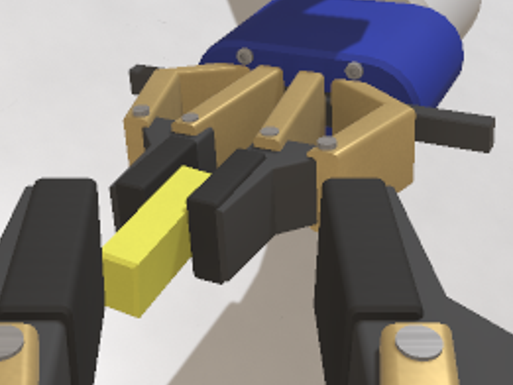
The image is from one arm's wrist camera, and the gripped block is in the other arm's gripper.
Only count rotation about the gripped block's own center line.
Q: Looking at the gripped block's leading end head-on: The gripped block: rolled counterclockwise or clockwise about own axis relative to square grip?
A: Clockwise

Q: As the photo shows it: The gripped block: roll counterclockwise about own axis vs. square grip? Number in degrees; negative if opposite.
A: -6.8

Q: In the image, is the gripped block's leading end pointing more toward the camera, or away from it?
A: Toward
